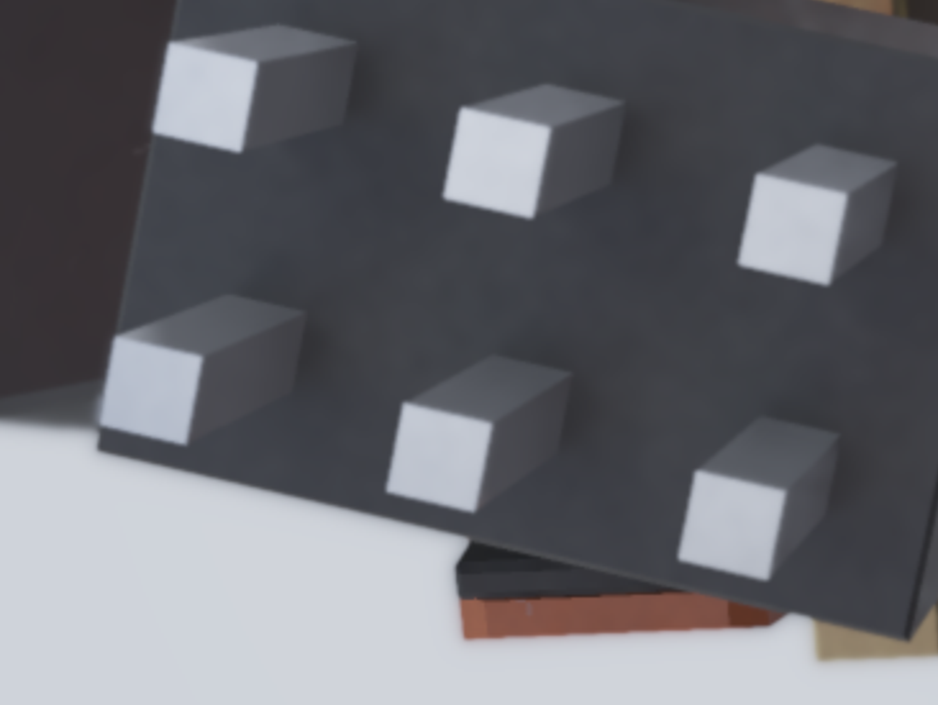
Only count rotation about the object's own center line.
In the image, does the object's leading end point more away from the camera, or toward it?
Toward

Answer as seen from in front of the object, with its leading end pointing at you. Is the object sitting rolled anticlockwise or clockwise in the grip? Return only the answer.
Clockwise

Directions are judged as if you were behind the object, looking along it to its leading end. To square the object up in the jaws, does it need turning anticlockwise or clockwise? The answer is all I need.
Clockwise

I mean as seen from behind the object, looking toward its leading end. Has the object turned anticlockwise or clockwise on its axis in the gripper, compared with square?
Anticlockwise

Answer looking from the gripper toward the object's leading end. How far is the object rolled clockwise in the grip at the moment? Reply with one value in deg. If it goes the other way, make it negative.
-15
